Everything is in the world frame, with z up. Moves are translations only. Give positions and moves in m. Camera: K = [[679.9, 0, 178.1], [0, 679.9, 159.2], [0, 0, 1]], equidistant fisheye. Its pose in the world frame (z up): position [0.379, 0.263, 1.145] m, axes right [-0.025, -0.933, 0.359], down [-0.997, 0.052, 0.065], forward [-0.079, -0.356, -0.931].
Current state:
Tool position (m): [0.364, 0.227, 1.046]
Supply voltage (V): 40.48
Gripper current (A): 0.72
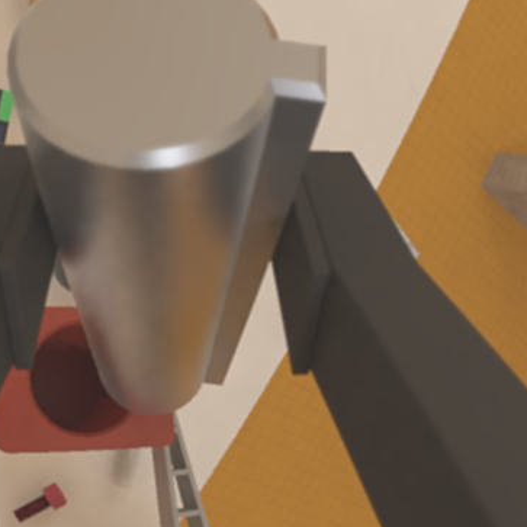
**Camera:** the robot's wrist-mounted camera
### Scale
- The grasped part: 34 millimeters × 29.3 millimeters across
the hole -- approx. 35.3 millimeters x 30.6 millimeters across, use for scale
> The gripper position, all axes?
[0.364, 0.227, 1.046]
